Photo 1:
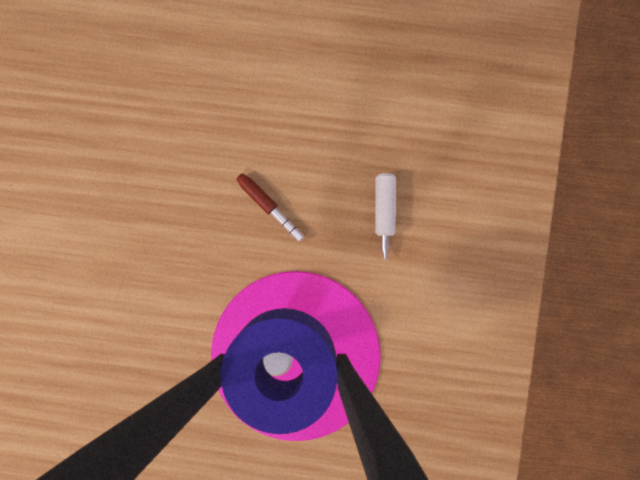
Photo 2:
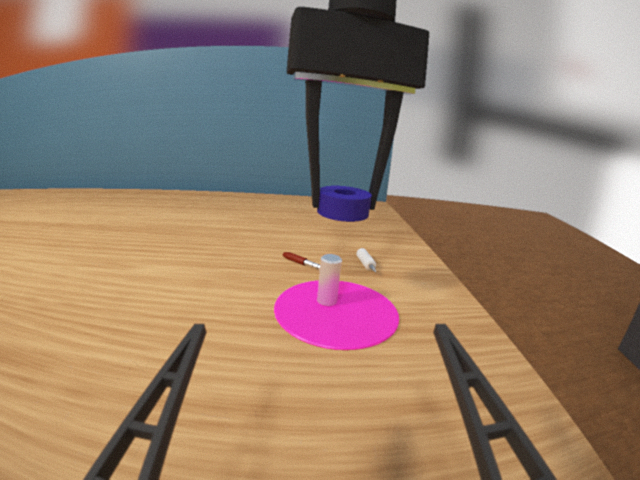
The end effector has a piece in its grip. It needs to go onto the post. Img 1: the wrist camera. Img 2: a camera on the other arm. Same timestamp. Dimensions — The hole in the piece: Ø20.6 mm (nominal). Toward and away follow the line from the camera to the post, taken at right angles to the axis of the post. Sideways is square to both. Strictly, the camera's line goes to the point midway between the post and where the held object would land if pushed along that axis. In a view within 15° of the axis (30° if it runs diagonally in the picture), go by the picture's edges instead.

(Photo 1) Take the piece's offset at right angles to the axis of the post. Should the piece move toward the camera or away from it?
away
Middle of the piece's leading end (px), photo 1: x=284, y=359
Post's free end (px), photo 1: x=275, y=360
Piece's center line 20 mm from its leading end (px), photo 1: x=278, y=376
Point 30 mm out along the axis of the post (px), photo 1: x=266, y=379
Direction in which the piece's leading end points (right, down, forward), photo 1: [0.03, -0.03, 1.00]
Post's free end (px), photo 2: x=331, y=257
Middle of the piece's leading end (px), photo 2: x=342, y=213
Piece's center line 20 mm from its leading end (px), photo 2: x=345, y=192
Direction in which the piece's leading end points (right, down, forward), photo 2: [-0.08, 0.92, 0.38]
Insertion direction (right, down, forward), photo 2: [-0.08, 0.93, 0.35]
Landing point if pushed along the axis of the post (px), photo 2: x=338, y=252
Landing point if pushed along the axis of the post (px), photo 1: x=292, y=337
